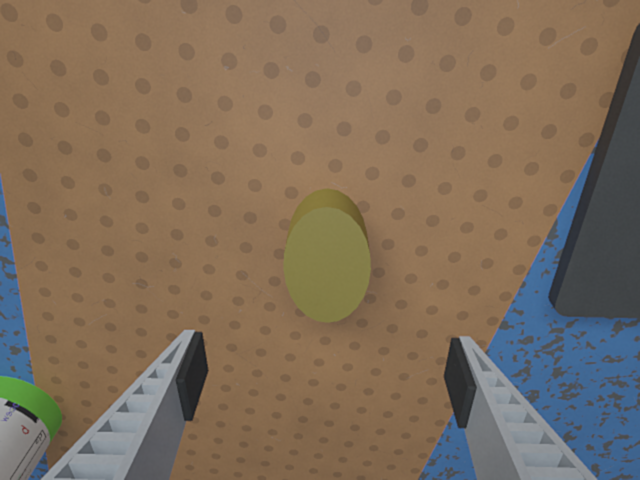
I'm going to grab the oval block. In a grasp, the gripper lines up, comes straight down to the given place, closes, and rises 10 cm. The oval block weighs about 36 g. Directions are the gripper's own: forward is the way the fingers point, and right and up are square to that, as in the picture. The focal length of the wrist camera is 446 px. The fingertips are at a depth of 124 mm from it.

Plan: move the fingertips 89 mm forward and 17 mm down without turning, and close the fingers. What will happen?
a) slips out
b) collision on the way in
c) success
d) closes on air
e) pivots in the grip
c
